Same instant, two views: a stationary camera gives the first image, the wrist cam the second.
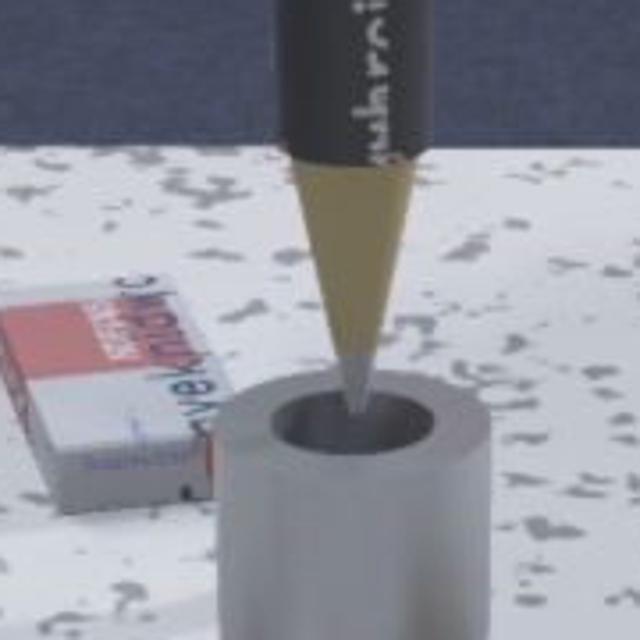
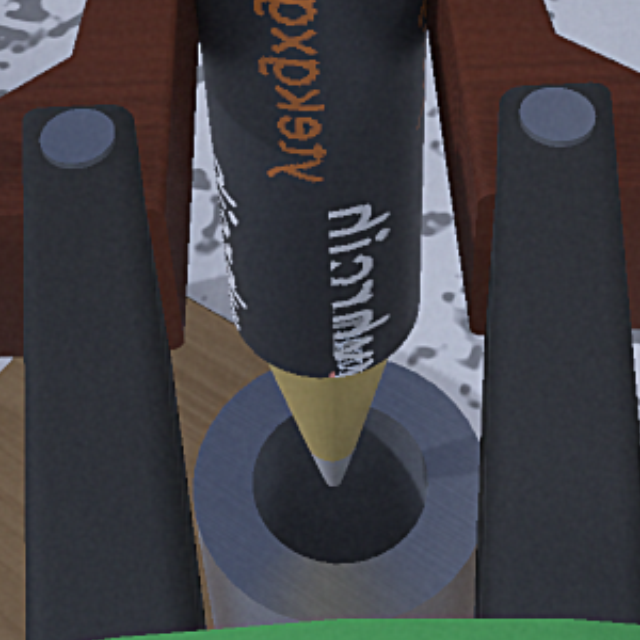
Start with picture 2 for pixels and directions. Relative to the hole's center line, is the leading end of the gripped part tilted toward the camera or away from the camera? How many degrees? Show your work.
Leading end at (333, 479)
50 mm back along its center line: (320, 195)
If it were straight, that would be at (320, 193)
The difference has a component of 1.4 px toward the camera
At about 8.21 px/mm, that's 1.4 / 8.21 = 0.2 mm
Its top leans asin(0.2 / 50) = 0° that way
Answer: 0 degrees
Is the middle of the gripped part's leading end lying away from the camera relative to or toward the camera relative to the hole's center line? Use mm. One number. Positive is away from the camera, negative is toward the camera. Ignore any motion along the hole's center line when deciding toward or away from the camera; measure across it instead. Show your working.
Picture 2: leading end at (333, 479), hole at (340, 479)
Picture 1: leading end at (356, 411), hole at (352, 421)
Let g be the gap along the axis, d the offset away from picture 2's camera, and s the offset to the right in picture 2
s ≈ -0.7 mm
In picture 2 it looks 0.0 mm out along the axis: 0.5 g + 0.87 d = 0.0
In picture 1 it looks 1.3 mm out along the axis: 0.92 g - 0.37 d - 0.13 s = 1.3
Solving: g = 1.1 mm, d = -0.6 mm
Answer: -0.6
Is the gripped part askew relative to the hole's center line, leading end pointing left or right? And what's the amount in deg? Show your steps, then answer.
Leading end at (333, 479)
50 mm back along its center line: (320, 195)
If it were straight, that would be at (320, 193)
The difference has a component of 0.2 px left
At about 10.74 px/mm, that's 0.2 / 10.74 = 0.0 mm
Its top leans asin(0.0 / 50) = 0° that way
Answer: 0 degrees
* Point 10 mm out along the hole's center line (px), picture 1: (351, 346)
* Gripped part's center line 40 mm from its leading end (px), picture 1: (353, 97)
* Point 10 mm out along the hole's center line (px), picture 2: (338, 431)
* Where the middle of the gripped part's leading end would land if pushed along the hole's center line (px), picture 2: (333, 483)
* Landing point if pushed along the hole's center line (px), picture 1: (356, 419)
